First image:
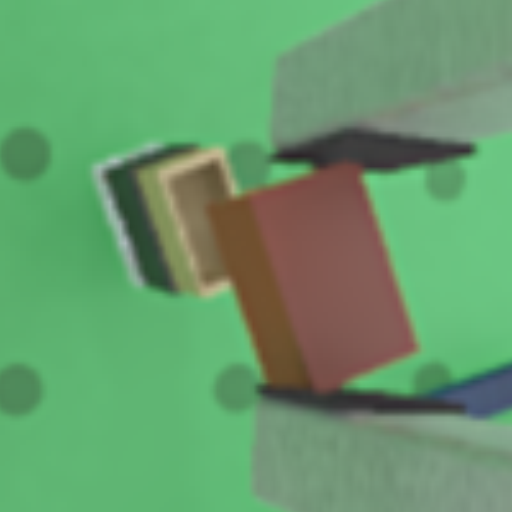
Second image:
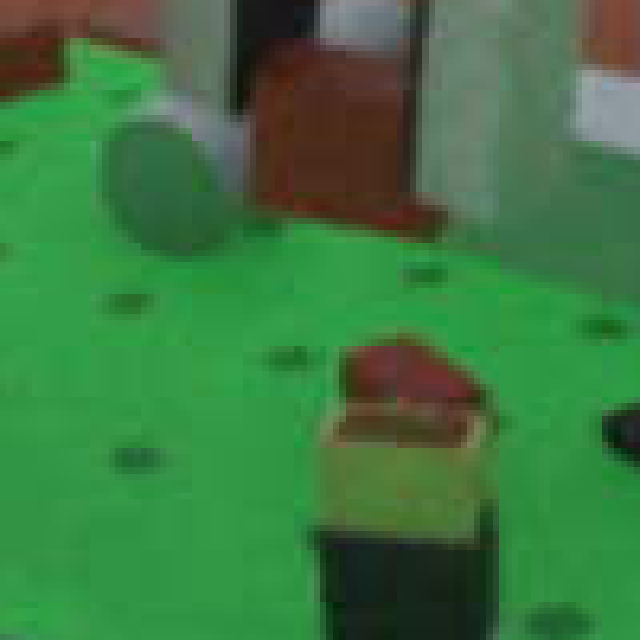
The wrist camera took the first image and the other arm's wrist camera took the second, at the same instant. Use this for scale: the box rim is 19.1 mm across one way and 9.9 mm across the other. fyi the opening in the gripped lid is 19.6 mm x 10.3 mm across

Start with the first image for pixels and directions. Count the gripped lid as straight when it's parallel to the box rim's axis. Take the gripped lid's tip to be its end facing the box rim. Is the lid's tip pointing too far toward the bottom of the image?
Yes
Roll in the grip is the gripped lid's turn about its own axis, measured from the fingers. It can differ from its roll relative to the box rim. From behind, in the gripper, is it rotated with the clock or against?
against
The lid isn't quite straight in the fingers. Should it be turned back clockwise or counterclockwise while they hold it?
It should be turned back clockwise, 23 degrees.
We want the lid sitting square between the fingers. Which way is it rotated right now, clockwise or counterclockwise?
Right now it's rotated counterclockwise, by 23°.
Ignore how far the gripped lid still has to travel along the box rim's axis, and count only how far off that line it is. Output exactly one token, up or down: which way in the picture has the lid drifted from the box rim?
down
